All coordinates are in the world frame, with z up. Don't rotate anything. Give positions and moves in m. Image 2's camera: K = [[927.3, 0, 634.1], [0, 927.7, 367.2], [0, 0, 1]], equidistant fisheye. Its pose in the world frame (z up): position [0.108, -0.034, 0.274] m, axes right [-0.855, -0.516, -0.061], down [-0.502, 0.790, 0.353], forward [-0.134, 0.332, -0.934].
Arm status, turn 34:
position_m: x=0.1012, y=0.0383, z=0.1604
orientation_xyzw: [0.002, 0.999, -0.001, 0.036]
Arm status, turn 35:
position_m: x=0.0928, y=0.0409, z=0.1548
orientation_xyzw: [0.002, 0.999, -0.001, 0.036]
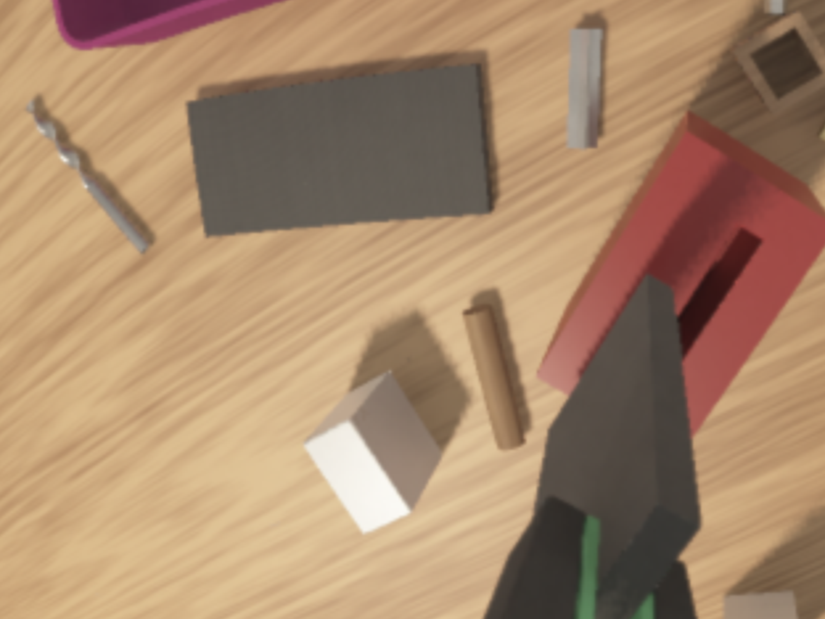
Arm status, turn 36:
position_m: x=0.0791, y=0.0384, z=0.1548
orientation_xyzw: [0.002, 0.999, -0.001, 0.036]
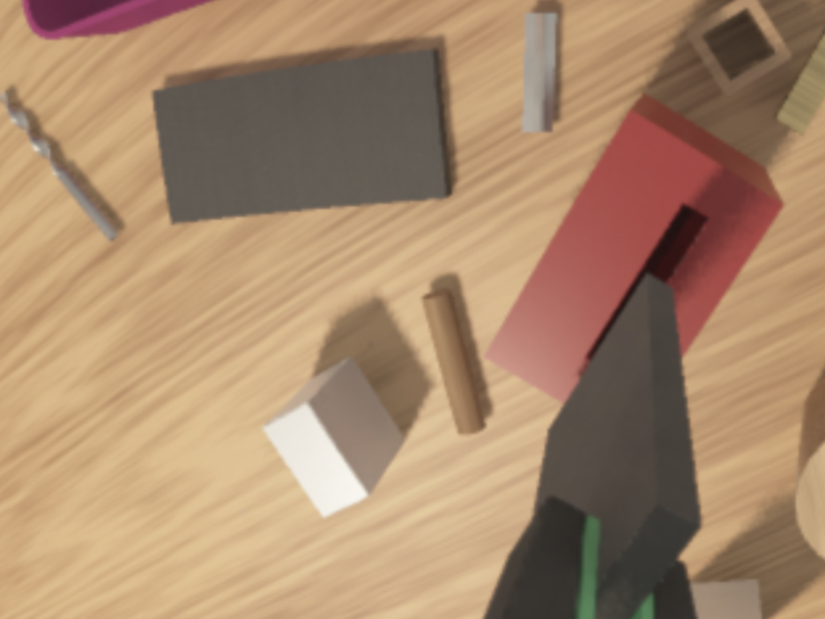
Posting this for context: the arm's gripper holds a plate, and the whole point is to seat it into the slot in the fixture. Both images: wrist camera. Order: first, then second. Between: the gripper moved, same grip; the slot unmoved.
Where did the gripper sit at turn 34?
x=0.1012, y=0.0383, z=0.1604
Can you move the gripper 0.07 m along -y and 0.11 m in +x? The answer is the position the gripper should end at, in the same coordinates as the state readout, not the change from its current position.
x=0.1891, y=-0.0316, z=0.1548
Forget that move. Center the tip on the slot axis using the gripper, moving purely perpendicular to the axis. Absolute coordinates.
x=0.0793, y=0.0231, z=0.1548
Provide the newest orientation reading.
[0.002, 0.999, -0.001, 0.036]
